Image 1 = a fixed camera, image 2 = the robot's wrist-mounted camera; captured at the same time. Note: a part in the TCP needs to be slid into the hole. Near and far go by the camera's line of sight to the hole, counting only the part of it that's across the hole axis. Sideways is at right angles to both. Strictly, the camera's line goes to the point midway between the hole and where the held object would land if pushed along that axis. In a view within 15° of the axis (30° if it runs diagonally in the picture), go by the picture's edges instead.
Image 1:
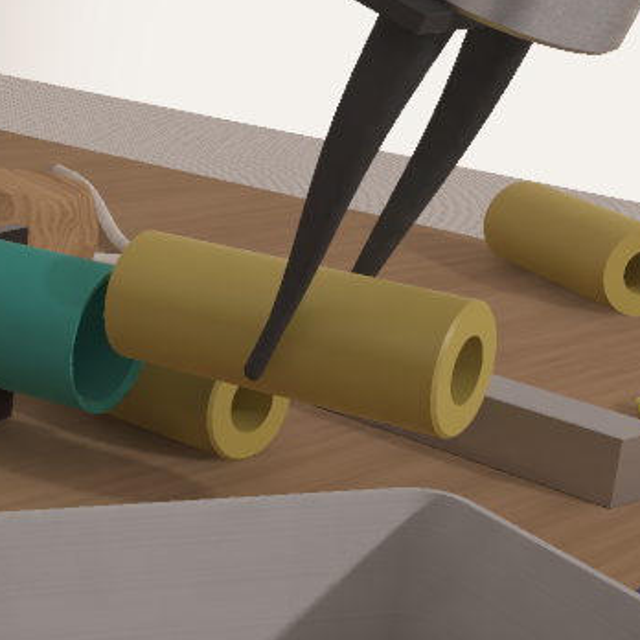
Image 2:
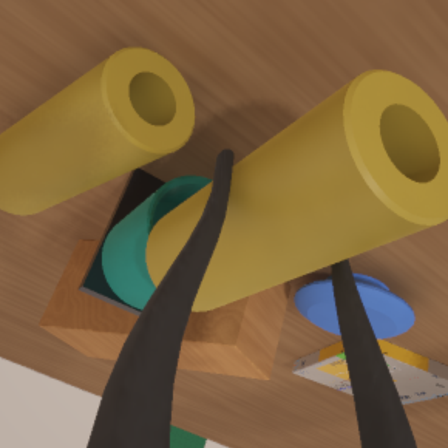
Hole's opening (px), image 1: (111, 341)
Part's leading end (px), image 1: (140, 294)
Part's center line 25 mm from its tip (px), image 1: (211, 310)
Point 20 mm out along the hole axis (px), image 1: (167, 355)
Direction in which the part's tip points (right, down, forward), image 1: [-0.78, -0.25, 0.58]
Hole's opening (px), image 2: (201, 229)
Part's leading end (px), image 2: (195, 258)
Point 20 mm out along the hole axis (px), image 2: (226, 213)
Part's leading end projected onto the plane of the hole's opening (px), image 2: (186, 263)
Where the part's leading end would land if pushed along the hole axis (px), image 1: (119, 289)
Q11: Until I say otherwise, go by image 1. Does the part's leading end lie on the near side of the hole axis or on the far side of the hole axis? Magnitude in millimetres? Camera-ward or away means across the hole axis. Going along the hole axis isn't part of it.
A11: Near side, 3 mm
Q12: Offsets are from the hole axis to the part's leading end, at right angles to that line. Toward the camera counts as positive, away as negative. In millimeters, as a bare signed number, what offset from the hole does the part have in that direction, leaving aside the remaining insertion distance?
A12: 3
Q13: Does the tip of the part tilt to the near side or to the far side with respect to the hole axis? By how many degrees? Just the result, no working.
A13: 0°
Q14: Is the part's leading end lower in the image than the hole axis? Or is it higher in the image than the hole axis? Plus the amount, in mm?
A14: Higher, 16 mm
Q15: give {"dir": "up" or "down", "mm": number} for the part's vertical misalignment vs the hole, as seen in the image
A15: {"dir": "up", "mm": 16}
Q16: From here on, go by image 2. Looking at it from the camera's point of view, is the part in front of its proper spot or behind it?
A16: front
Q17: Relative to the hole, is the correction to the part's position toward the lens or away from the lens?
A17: Away from the lens
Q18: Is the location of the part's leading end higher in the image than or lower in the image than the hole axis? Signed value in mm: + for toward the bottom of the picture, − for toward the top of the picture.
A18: 9
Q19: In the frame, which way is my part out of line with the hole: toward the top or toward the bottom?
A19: bottom
